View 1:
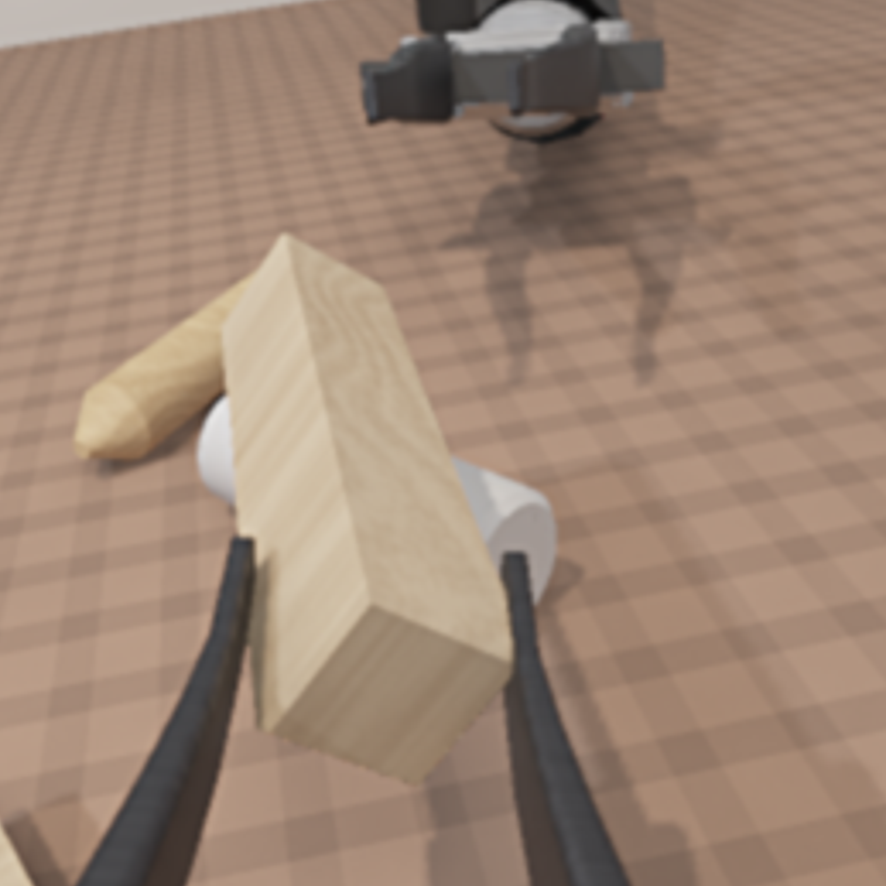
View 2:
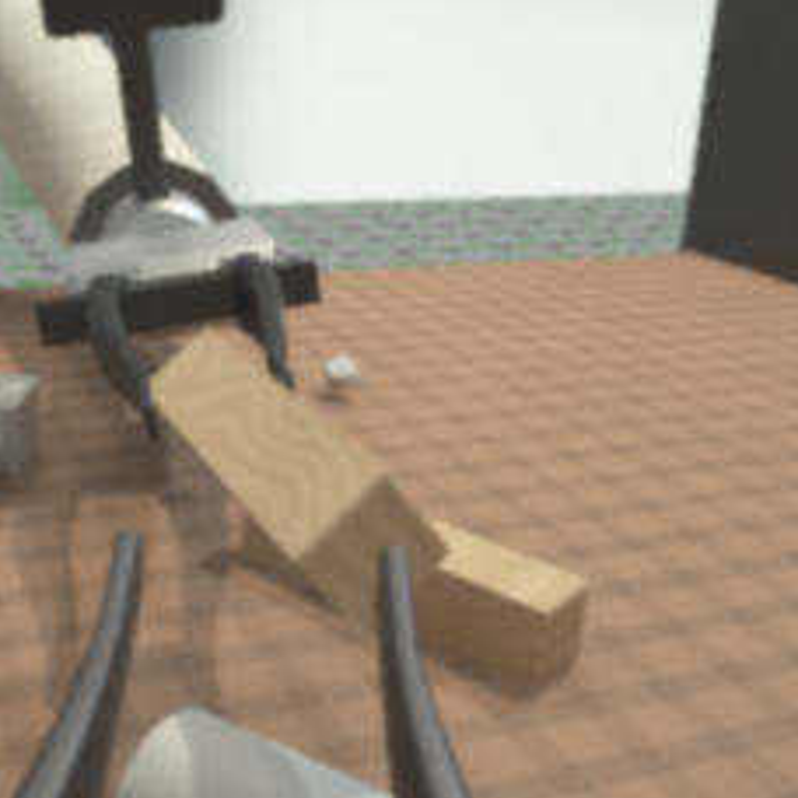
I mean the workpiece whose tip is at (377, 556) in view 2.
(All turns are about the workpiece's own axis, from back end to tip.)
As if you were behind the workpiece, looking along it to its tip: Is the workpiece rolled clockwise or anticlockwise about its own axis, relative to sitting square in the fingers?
clockwise
